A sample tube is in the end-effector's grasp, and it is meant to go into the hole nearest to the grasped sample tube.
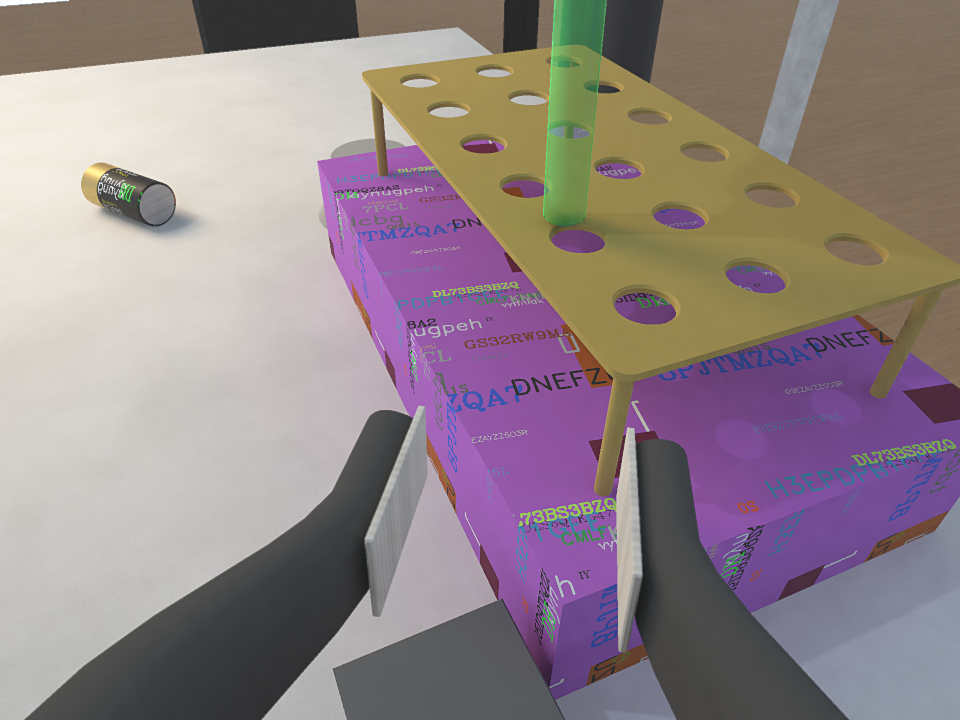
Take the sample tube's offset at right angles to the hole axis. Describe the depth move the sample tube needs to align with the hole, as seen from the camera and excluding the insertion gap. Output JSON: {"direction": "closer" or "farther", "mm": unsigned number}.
{"direction": "closer", "mm": 7.9}
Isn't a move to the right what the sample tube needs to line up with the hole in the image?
Yes
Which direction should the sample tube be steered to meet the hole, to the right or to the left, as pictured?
It should be steered to the right.
